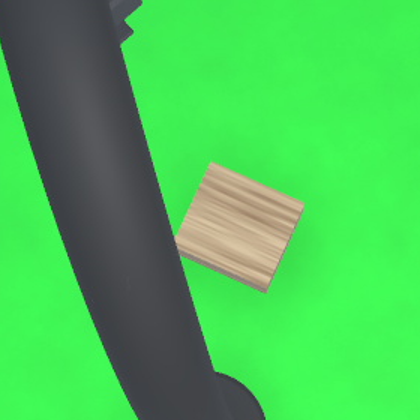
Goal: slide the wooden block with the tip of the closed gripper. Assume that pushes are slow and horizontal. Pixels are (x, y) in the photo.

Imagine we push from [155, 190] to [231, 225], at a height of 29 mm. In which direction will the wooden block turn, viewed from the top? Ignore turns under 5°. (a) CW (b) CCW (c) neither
c
